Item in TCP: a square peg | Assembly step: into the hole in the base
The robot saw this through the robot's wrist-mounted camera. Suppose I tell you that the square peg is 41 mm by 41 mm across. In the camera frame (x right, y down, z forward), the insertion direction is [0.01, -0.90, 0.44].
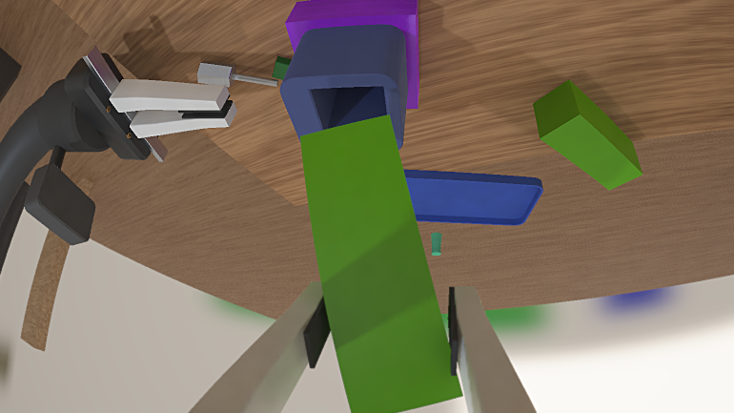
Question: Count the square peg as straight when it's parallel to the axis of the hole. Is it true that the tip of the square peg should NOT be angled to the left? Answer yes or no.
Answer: yes

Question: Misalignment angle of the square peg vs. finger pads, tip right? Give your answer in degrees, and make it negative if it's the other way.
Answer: -16

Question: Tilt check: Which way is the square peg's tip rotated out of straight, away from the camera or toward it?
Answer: The tip is rotated 4° toward the camera.

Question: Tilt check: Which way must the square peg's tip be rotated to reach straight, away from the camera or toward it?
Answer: The tip must be rotated 4° away from the camera.

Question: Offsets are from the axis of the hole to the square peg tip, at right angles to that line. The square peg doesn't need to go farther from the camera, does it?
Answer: Yes, it does.

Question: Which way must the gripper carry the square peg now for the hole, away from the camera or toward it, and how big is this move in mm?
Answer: Away from the camera, 24.5 mm.

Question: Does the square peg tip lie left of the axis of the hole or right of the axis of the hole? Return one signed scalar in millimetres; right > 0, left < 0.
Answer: 3.6

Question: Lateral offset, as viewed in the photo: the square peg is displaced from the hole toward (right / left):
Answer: Right

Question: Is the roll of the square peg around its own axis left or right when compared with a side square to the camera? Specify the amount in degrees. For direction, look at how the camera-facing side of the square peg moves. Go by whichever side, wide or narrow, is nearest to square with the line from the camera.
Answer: 4 deg left

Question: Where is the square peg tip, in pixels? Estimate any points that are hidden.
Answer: (351, 147)

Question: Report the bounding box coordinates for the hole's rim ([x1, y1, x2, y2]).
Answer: [309, 87, 389, 137]

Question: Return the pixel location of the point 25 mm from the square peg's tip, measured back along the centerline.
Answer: (360, 193)

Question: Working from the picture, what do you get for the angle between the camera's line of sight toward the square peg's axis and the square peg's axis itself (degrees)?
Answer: 58

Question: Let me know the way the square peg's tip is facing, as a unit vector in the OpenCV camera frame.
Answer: [-0.26, -0.93, 0.28]

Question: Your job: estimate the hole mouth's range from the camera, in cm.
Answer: 23.3 cm

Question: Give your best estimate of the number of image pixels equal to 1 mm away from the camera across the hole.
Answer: 1.1

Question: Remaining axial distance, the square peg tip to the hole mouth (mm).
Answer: 44.4 mm

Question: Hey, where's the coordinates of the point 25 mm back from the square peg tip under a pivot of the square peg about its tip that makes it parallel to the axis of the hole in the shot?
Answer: (344, 191)

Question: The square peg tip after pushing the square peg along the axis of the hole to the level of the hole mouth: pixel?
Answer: (363, 86)
